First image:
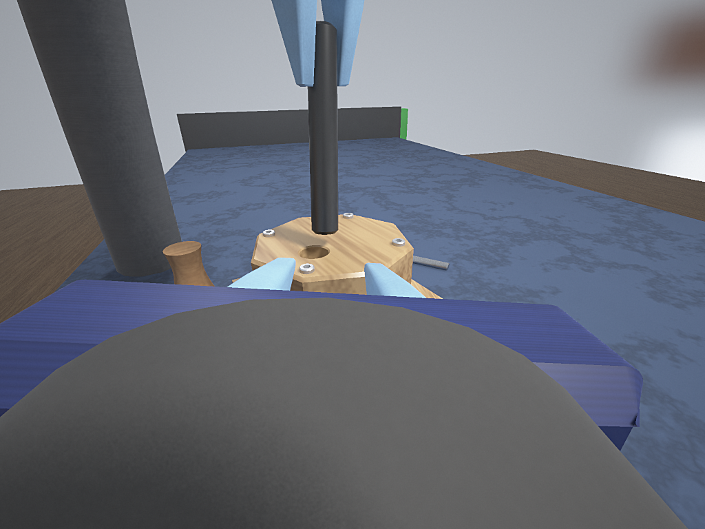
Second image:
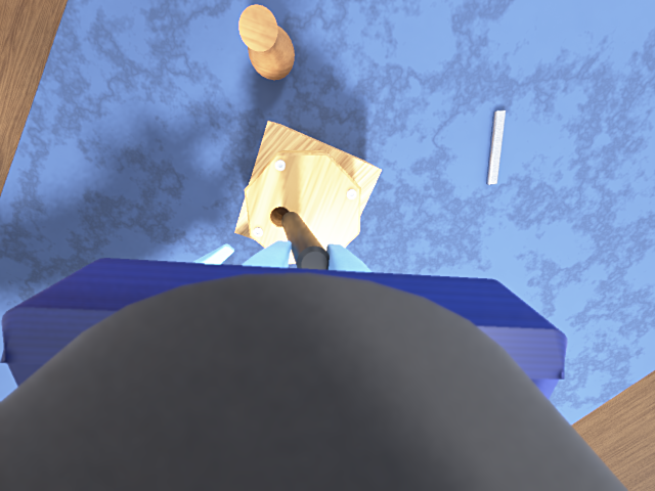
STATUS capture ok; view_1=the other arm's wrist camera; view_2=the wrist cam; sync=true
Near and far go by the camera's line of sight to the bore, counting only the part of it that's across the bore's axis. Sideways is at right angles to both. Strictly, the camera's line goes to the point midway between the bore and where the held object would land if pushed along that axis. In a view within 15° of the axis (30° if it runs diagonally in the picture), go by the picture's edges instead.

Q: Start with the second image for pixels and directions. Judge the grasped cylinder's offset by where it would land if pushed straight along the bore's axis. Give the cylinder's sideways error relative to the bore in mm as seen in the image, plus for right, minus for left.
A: +7.9 mm

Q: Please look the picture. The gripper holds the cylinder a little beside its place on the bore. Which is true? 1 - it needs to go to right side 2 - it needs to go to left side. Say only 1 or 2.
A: 2

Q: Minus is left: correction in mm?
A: -7.9 mm

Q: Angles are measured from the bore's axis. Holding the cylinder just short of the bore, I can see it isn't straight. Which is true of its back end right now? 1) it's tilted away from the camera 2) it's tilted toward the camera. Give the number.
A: 2

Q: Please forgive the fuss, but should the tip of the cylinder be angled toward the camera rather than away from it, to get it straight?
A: Yes

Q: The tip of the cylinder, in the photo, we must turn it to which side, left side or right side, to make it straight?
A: right

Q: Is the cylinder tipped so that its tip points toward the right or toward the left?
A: Its tip points toward the left.

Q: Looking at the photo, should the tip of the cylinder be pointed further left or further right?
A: It should be pointed further right.
